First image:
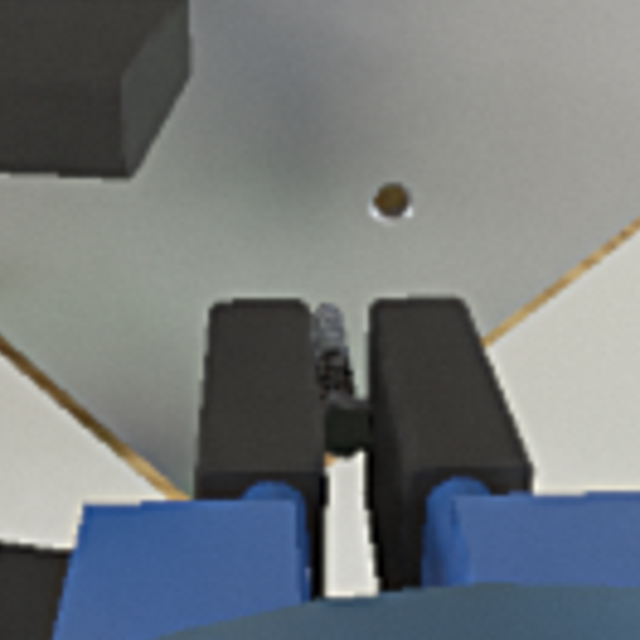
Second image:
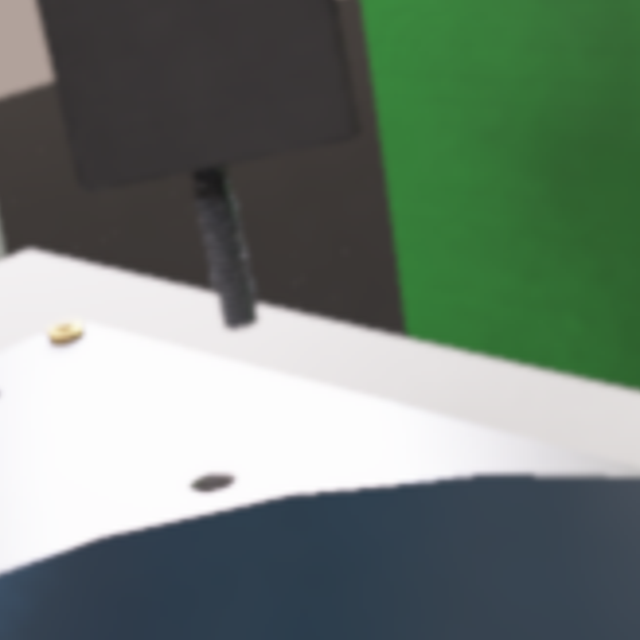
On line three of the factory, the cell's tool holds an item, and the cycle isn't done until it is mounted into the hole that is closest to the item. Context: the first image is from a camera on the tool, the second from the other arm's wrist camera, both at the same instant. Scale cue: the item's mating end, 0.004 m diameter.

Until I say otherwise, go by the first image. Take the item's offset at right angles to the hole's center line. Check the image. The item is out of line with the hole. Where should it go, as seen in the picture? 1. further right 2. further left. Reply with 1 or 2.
1
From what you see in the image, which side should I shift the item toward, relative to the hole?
The right
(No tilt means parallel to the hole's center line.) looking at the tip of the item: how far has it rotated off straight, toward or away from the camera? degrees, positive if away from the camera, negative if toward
+2°
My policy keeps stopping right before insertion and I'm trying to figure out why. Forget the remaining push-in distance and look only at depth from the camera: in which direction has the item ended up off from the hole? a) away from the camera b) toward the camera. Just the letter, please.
a
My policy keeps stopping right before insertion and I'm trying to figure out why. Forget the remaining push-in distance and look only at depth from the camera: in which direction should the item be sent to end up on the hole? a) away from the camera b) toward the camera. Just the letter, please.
b
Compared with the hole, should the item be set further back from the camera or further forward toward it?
Further forward
